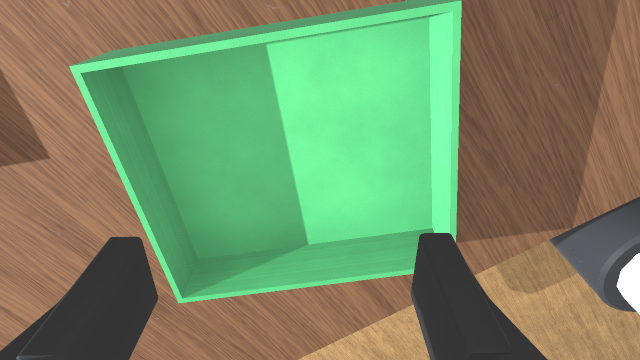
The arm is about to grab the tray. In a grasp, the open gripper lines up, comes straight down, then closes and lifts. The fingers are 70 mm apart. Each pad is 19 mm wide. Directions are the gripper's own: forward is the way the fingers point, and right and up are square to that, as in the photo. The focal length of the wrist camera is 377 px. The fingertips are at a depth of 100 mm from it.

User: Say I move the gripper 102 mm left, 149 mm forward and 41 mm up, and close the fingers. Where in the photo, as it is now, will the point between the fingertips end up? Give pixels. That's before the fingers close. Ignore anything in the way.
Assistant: (115, 31)

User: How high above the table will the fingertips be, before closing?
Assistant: 11 mm

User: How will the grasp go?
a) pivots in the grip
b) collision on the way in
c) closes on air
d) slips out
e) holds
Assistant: b

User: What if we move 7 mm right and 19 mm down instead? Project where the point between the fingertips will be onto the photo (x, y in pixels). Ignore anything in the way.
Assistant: (310, 316)

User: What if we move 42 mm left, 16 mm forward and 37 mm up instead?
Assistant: (116, 114)
